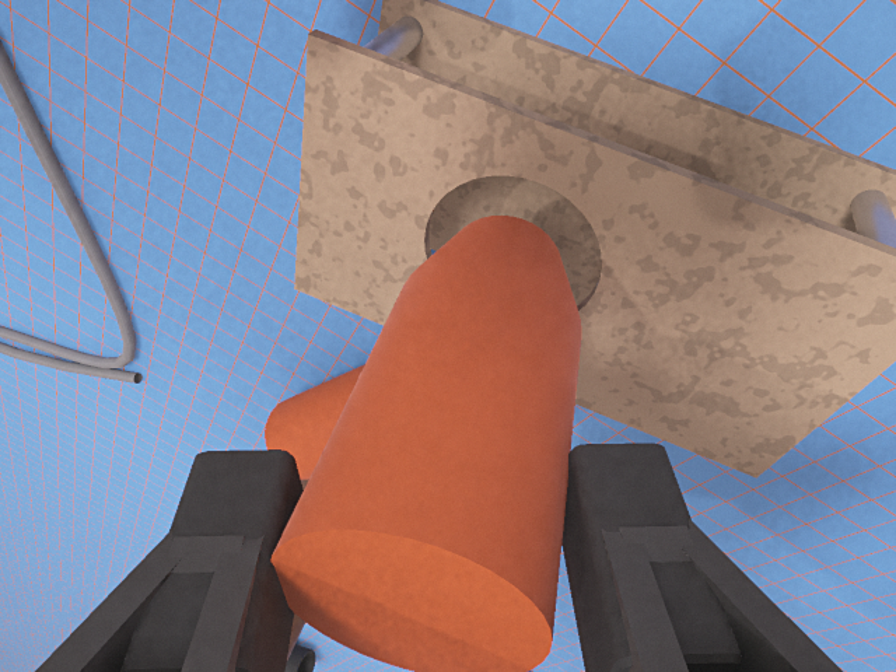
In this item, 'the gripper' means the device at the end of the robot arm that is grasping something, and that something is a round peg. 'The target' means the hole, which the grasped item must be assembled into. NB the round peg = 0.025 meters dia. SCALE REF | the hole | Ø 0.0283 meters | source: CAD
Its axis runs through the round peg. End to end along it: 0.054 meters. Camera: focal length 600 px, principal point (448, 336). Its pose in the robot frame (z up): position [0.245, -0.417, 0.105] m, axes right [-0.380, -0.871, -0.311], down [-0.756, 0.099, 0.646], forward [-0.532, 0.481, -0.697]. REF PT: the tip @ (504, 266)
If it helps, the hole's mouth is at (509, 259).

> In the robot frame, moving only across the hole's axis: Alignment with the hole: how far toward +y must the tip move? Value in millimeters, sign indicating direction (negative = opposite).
0.0

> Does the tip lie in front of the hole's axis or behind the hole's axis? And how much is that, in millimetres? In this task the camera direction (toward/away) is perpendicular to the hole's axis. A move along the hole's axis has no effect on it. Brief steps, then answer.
Tip at (504, 266), hole at (509, 259)
Gap along the axis ≈ 2.6 mm
Pushed straight in, it lands at (508, 256)
Its miss has a component of 1.9 px toward the viewer
Scale that way ≈ 5.2 px/mm
Offset = 1.9 / 5.2 = 0.4 mm
Final answer: 0.4 mm in front

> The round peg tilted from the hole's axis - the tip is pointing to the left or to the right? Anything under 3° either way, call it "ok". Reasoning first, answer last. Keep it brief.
Tip at (504, 266)
50 mm back along its center line: (418, 568)
If it were straight, that would be at (374, 565)
The difference has a component of 41.2 px to the right
At about 10.78 px/mm, that's 41.2 / 10.78 = 3.8 mm
Its back end leans asin(3.8 / 50) = 4° that way, so its tip points to the left
Final answer: Left

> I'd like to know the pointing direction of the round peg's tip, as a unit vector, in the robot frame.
[0.00, 0.10, -1.00]

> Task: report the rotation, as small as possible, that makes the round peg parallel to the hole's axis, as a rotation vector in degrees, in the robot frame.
[-5, 0, 0]

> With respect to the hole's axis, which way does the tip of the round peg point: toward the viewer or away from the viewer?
Away
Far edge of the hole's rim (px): (483, 319)
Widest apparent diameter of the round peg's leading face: 114 px
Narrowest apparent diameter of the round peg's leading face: 94 px
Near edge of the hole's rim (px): (542, 184)
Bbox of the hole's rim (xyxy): [424, 175, 601, 328]
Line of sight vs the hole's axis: 37°
